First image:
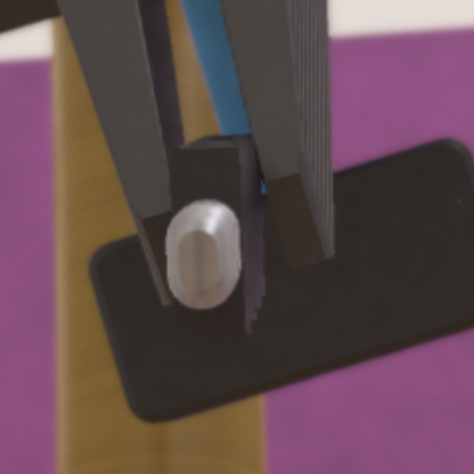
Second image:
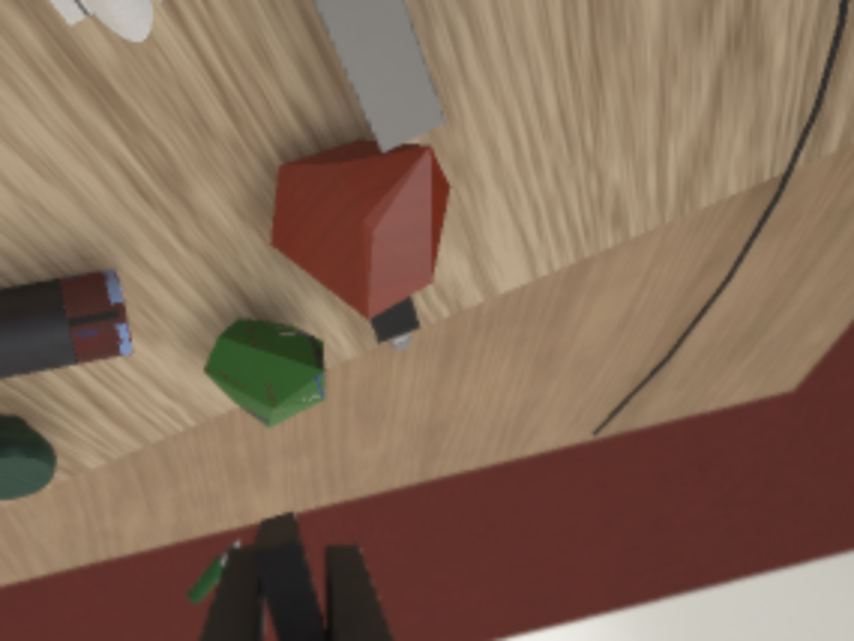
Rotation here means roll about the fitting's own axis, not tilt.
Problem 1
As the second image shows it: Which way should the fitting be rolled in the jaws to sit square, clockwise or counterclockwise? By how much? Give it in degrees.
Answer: 15° clockwise
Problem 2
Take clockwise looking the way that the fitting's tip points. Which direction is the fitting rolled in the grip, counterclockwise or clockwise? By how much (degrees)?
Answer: 15° counterclockwise
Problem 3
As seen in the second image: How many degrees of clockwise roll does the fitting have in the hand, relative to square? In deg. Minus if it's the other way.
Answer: -15
